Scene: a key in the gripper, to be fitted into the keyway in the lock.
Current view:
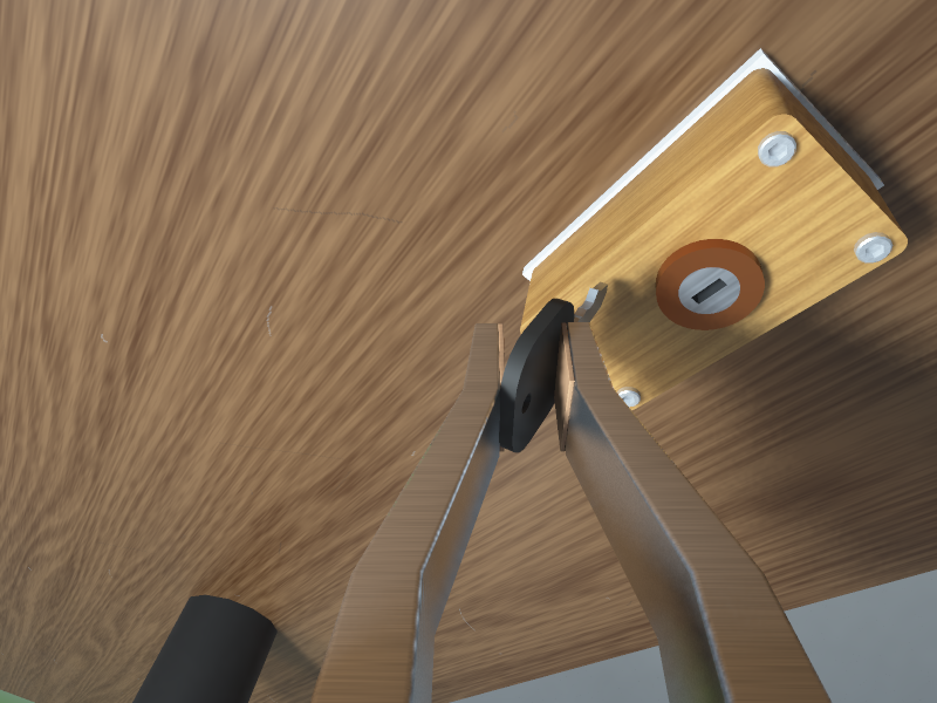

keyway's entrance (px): [708, 291]
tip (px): [603, 286]
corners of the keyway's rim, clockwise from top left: [690, 297], [719, 277], [727, 284], [698, 304]
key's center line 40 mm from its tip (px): [529, 386]
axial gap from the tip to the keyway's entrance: 1.7 mm
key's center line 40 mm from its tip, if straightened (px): [595, 413]
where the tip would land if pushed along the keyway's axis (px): [603, 282]
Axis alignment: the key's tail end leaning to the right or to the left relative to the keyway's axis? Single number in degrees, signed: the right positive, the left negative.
-17.2
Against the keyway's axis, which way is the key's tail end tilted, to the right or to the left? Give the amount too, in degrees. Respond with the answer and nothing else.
left, 17.2 deg
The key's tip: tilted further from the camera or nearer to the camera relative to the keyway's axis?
further
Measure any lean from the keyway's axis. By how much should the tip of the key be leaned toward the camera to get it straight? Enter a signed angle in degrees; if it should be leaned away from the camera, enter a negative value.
8.1°
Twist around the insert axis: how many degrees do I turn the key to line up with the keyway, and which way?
38.4°, clockwise
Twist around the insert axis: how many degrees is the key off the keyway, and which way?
38.4°, counterclockwise
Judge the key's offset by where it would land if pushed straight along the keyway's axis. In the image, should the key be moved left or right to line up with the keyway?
Right
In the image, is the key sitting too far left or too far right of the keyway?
Left
